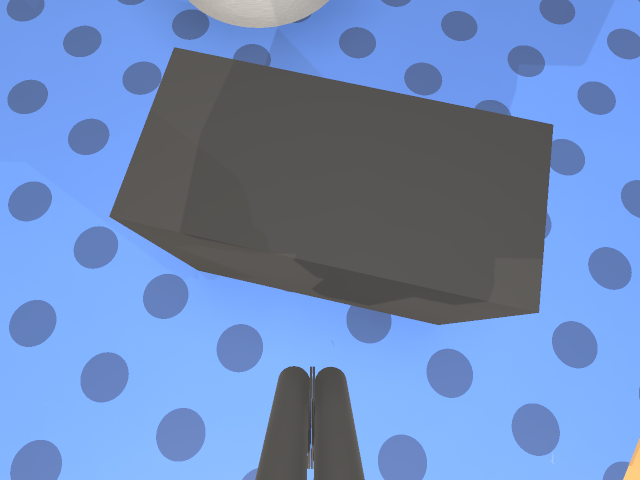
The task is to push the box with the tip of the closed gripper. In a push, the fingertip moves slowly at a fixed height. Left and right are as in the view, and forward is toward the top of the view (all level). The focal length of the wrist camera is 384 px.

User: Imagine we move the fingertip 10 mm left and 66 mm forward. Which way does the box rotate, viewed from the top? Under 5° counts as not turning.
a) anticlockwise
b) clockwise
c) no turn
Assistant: b

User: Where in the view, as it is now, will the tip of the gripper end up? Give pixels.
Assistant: (289, 228)

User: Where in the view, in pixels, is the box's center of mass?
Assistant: (333, 214)

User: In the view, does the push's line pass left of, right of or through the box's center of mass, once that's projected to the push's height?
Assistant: Left of it

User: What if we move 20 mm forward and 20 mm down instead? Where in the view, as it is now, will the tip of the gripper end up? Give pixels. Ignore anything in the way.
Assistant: (312, 341)

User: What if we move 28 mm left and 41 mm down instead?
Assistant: (253, 383)

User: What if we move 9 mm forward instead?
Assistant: (312, 371)
